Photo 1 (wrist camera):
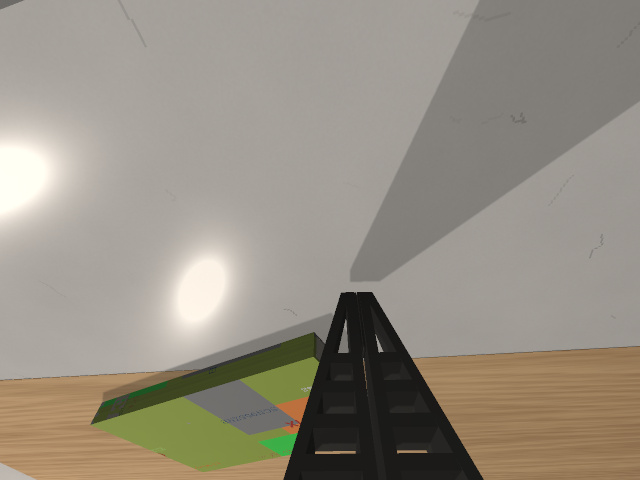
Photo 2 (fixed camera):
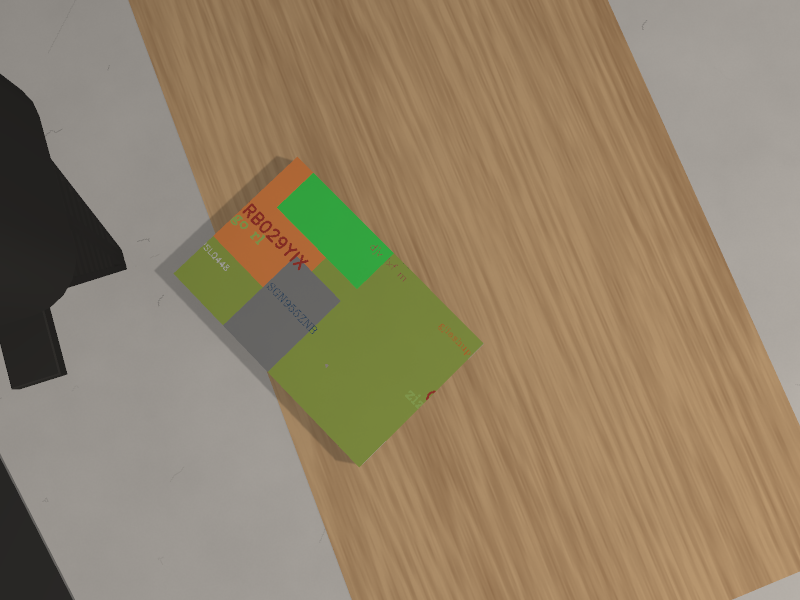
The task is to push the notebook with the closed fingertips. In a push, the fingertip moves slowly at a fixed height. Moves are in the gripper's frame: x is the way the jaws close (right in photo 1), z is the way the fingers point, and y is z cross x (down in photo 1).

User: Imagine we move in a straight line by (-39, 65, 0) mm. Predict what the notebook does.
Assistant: It slides along with almost no turn.
